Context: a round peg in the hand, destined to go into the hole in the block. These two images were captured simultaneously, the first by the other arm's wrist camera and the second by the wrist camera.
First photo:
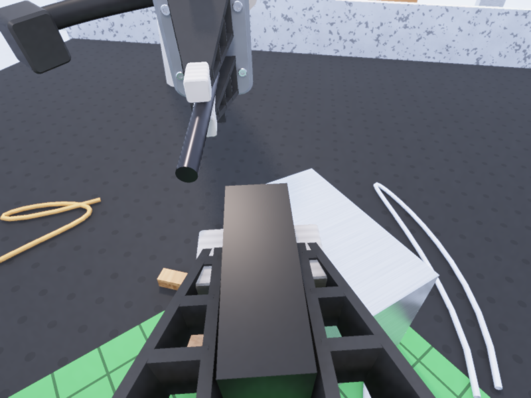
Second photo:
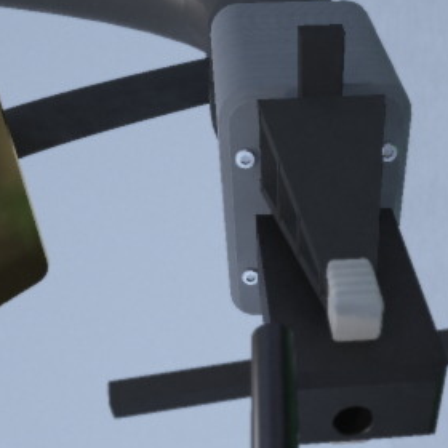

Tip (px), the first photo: (186, 174)
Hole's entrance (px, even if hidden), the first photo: (263, 210)
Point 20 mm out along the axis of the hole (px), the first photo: (260, 174)
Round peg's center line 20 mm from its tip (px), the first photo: (196, 136)
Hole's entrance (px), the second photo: (353, 421)
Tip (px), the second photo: (272, 338)
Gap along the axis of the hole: 3 mm
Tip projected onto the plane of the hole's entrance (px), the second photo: (271, 327)
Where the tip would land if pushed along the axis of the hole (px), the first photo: (185, 180)

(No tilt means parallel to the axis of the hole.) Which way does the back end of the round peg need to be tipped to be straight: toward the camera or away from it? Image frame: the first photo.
The back end needs to be tipped away from the camera.

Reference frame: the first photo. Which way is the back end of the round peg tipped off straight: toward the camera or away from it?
The back end is tipped toward the camera.

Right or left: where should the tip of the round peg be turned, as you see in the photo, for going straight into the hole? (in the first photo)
right

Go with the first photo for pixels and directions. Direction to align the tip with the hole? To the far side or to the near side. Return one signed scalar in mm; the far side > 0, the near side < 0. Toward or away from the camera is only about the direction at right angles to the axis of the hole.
12

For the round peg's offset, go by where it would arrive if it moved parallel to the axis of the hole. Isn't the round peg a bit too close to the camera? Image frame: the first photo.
Yes

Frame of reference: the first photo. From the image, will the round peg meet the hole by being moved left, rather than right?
No

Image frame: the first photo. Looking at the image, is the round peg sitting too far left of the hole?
Yes
